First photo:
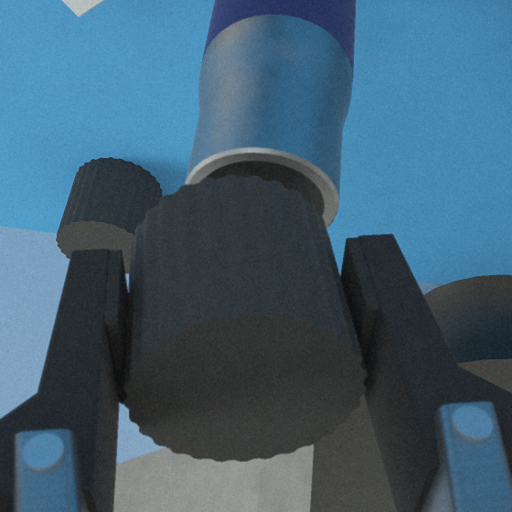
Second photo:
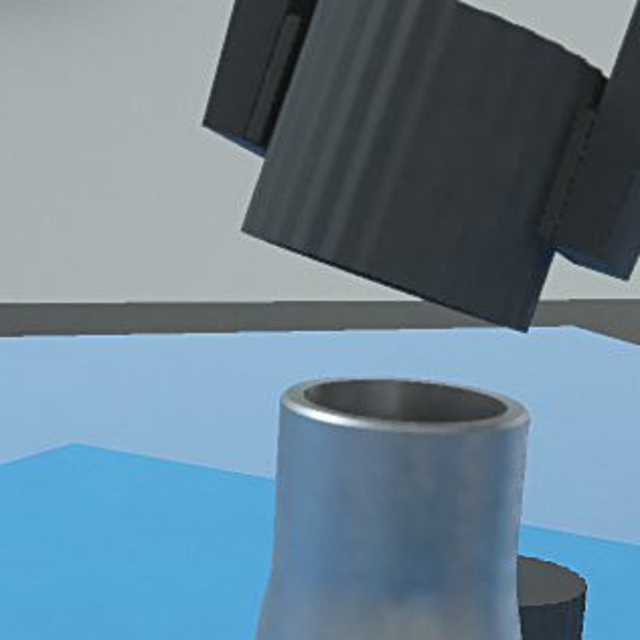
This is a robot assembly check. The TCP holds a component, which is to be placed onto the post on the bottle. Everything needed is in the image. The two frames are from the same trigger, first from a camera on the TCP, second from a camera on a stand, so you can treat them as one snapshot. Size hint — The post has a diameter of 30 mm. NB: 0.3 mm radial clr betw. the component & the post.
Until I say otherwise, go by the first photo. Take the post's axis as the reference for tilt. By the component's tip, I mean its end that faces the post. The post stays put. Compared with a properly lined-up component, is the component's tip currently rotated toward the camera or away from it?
The tip is rotated 14° away from the camera.

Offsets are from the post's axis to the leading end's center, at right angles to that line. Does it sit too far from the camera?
No.

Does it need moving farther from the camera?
Yes.

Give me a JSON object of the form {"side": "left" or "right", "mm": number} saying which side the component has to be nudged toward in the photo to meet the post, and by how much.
{"side": "right", "mm": 4.2}

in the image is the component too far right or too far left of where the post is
too far left

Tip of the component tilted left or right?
Left
